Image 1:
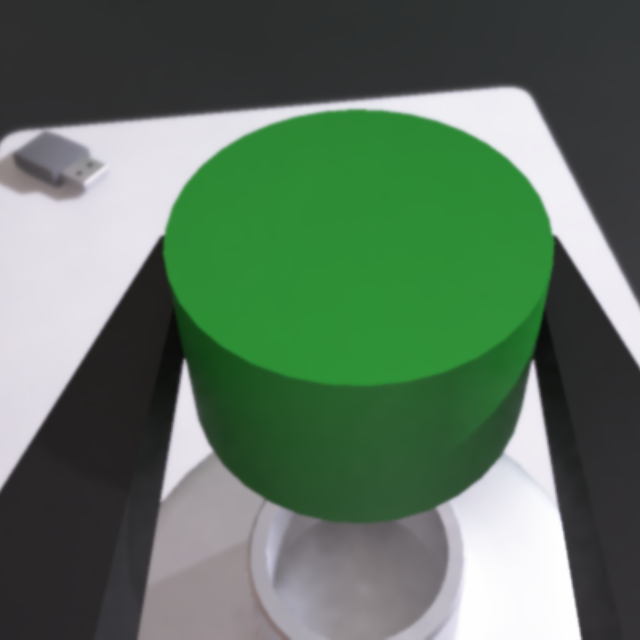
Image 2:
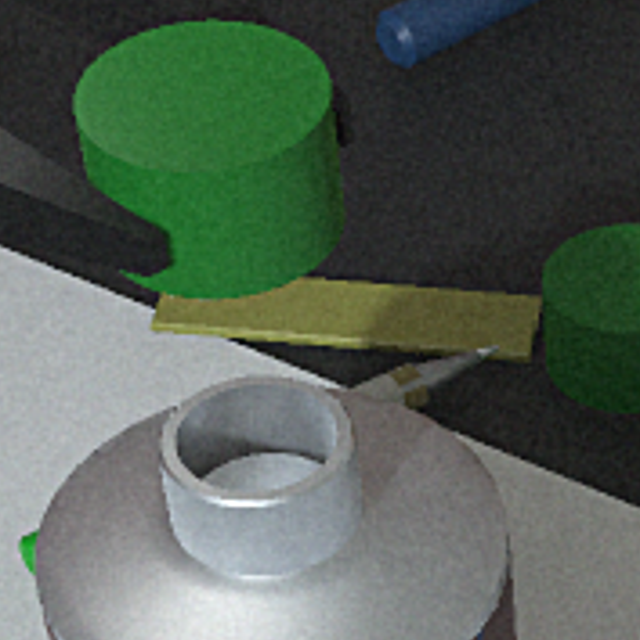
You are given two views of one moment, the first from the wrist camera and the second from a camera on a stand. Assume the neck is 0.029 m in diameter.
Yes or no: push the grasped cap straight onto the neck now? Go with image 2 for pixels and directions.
Yes. It's lined up and straight, so guide it straight on.
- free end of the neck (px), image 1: (357, 546)
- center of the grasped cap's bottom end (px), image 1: (358, 367)
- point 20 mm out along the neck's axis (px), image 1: (357, 464)
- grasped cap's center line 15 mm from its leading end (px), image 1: (358, 266)
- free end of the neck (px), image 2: (256, 437)
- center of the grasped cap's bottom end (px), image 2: (222, 223)
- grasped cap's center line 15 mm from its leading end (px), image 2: (208, 129)
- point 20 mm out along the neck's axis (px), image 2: (239, 329)
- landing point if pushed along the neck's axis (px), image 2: (256, 437)
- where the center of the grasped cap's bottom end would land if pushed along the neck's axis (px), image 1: (358, 545)
